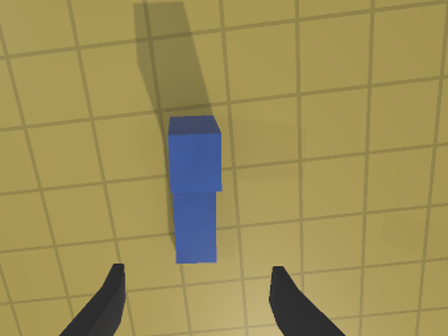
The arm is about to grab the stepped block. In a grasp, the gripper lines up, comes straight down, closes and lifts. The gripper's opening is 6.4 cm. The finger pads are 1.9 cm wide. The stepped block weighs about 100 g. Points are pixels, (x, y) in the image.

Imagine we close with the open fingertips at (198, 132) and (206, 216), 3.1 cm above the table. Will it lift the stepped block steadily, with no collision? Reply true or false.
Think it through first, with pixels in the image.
Way in: a finger hits the stepped block at (215, 139).
Answer: false
